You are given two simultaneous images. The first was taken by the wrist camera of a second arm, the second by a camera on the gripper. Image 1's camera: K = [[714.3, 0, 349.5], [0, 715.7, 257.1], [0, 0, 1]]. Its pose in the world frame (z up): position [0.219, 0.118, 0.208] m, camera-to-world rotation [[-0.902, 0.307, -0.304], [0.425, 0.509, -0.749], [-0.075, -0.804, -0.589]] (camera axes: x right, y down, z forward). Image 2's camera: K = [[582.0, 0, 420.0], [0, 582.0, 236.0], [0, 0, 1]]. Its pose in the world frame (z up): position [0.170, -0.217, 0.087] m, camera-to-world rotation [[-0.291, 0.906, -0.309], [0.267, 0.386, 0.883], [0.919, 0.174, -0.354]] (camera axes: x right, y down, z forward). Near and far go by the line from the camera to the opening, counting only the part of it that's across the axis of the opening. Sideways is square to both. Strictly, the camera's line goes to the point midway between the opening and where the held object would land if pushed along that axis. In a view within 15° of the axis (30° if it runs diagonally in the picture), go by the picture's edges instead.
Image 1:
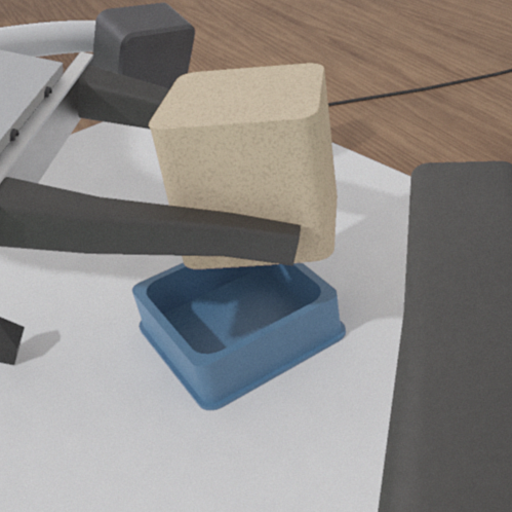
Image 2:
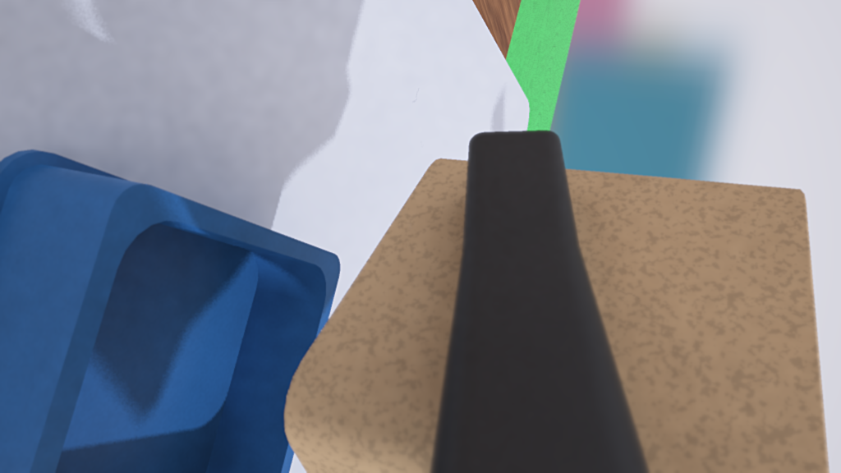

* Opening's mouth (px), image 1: (232, 290)
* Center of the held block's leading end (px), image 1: (264, 226)
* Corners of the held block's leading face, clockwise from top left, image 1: (207, 197), (337, 188), (334, 260), (179, 270)
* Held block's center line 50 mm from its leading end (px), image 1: (244, 106)
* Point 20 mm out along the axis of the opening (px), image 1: (223, 252)
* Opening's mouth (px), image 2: (215, 407)
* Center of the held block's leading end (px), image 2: (410, 364)
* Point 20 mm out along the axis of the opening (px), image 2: (311, 441)
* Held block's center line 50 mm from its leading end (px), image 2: (721, 440)
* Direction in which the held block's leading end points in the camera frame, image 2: [-0.91, -0.13, 0.40]
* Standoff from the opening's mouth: 30.5 mm
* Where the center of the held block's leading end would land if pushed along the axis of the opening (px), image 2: (269, 325)
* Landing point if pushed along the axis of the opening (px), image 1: (275, 286)

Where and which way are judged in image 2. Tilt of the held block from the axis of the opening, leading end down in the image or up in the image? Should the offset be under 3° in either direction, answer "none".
none

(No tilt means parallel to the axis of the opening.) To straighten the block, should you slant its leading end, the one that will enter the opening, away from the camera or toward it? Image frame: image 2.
toward

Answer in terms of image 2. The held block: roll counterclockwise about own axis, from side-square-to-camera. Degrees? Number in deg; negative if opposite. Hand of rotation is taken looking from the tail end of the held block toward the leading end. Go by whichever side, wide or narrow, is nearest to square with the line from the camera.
-32

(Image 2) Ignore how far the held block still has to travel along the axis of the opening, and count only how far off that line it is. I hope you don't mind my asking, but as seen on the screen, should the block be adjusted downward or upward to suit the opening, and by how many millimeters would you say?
Downward, 16.9 mm

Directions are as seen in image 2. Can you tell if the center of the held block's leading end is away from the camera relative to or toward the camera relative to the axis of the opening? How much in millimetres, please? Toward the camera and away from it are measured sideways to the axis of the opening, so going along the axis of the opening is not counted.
Away, 7.0 mm

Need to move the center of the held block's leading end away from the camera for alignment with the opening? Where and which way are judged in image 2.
No
